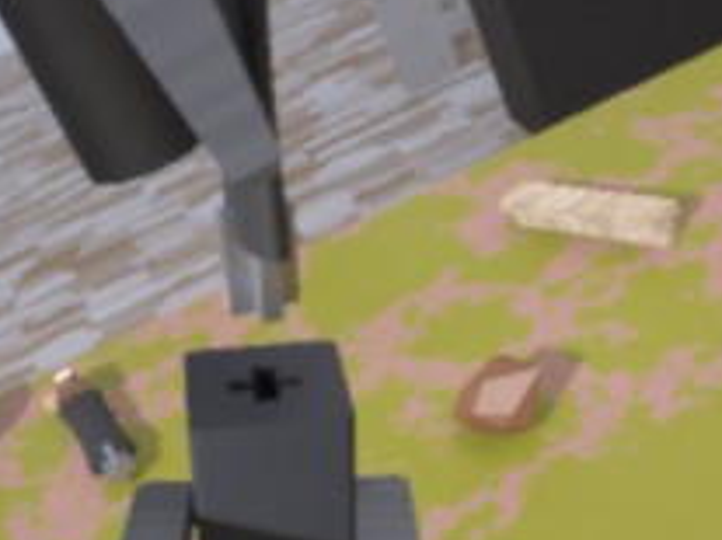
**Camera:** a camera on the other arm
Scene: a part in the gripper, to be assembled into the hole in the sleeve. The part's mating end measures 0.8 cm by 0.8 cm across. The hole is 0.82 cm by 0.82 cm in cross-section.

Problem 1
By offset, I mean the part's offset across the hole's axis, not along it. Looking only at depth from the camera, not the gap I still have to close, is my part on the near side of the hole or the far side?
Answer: It's on the near side.
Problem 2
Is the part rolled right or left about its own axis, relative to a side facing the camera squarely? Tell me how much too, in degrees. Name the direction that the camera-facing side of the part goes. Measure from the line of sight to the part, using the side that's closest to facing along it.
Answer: right, 16°
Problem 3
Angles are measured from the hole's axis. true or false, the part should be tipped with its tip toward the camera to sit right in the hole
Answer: true
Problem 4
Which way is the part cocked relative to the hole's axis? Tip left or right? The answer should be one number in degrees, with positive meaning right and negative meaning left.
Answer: 1
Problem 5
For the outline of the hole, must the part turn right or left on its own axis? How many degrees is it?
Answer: left, 14°
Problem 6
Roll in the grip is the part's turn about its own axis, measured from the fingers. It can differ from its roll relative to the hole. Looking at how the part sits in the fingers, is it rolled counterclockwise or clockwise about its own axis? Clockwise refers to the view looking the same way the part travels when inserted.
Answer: counterclockwise
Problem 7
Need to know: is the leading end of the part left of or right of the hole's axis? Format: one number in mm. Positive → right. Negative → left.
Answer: 0.2
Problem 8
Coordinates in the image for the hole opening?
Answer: (265, 382)
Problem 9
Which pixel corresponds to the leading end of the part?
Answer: (262, 304)
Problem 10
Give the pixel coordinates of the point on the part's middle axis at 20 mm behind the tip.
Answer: (249, 139)
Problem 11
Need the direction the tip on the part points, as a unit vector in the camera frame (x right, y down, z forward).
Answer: [0.03, 0.82, 0.57]
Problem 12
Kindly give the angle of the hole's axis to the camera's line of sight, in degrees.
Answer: 60°
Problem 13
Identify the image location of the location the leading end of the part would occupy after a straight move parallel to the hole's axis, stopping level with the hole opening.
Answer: (267, 390)
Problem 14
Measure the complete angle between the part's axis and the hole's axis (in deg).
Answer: 6°
